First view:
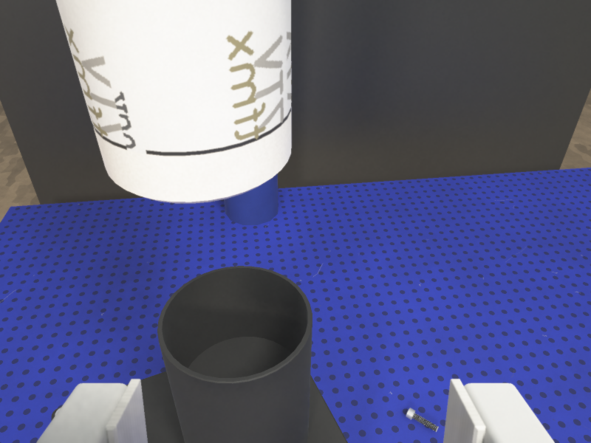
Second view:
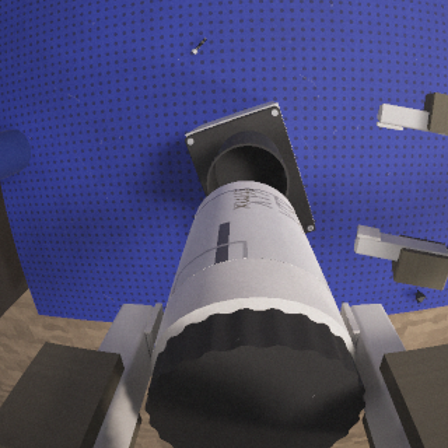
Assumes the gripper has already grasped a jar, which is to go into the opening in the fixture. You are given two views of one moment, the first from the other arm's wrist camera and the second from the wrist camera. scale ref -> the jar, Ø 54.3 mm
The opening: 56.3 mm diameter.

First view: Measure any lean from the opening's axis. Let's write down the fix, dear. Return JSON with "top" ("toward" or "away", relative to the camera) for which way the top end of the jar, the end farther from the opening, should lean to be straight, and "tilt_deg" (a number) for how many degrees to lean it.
{"top": "away", "tilt_deg": 2}
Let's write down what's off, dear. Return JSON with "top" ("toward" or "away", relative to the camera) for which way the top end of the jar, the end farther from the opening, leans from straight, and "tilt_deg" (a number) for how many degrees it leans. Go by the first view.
{"top": "toward", "tilt_deg": 2}
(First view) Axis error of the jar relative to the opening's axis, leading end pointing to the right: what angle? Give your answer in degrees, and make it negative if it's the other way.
1
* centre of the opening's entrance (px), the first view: (235, 316)
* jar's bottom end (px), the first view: (201, 154)
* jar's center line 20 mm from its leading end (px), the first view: (192, 90)
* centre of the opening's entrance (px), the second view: (247, 184)
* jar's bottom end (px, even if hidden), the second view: (245, 230)
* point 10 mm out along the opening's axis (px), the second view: (247, 188)
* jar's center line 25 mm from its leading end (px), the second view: (246, 252)
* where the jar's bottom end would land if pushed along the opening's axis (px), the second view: (247, 191)
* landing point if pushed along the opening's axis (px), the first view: (222, 316)
